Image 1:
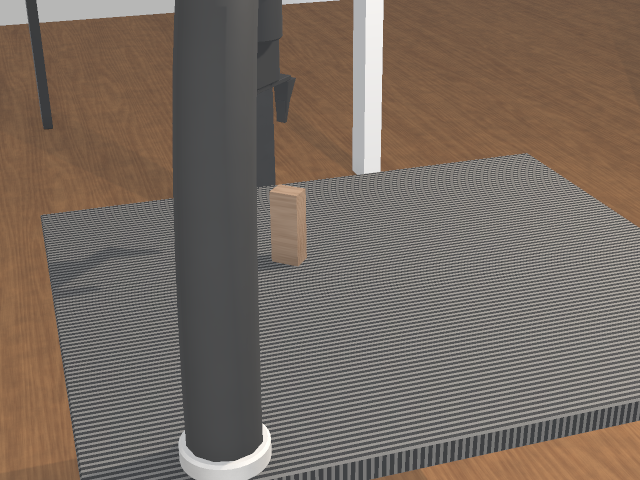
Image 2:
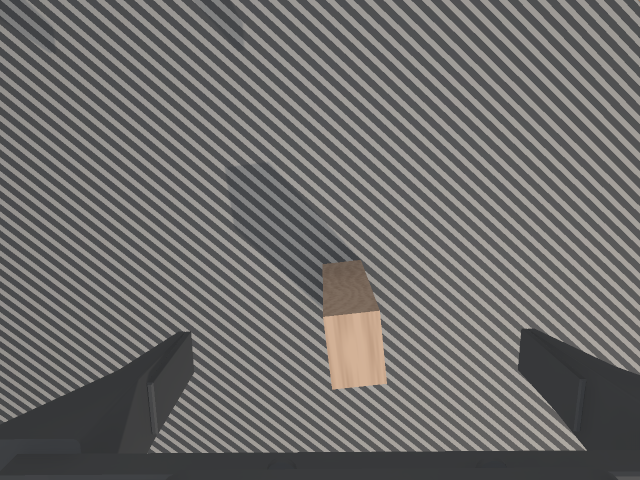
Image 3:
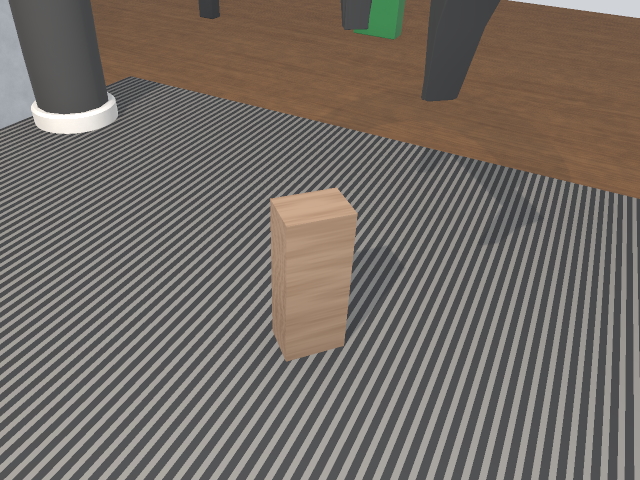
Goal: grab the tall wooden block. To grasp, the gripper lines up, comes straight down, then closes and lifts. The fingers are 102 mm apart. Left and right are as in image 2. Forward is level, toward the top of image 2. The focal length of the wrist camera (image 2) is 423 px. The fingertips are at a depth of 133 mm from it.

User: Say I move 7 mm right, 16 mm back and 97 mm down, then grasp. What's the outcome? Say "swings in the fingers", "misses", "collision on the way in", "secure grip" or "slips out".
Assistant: secure grip
